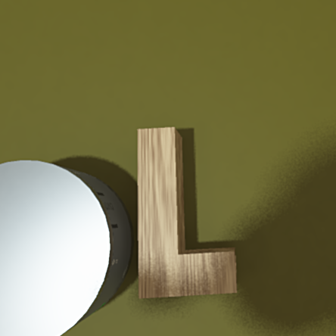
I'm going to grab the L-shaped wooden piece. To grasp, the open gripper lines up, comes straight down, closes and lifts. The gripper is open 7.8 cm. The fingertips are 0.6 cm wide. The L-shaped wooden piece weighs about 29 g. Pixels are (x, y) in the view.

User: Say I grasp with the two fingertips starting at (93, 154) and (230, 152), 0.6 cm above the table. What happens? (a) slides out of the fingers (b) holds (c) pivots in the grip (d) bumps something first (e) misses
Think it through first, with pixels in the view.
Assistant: Way in: clear.
The fingers overlap it by 1.6 cm from their tips.
Width at the pads: 1.9 cm
Once gripped, the pads press on it head-on.
Weight: about 29 g
Center of mass: (173, 224), 4.0 cm horizontally from the middle of where it's gripped
The pads can hold that.
Answer: b
